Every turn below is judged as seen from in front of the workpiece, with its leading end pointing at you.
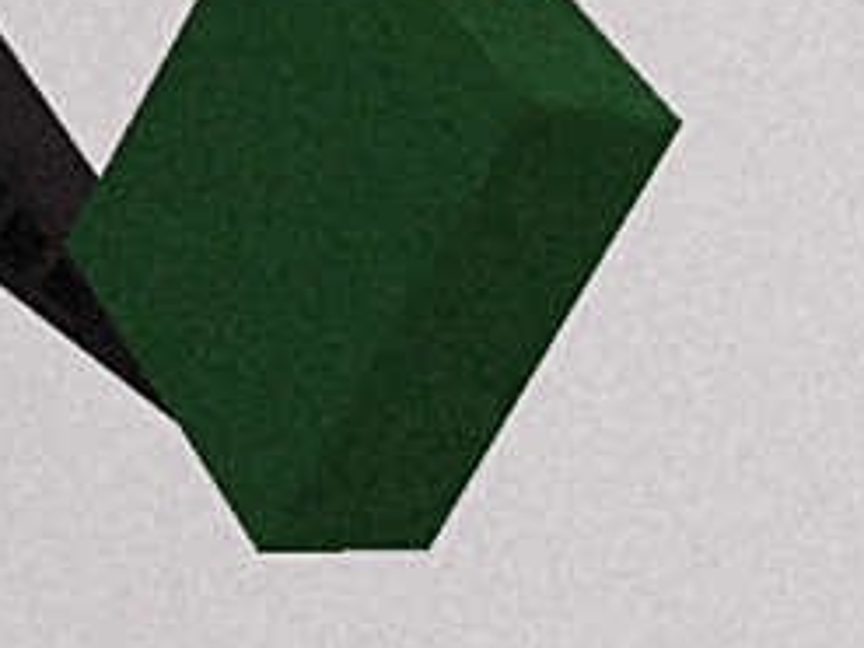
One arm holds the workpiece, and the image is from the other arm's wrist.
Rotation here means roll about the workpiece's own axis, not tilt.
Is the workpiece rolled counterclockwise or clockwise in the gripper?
Counterclockwise
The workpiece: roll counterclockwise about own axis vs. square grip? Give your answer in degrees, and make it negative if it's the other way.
3
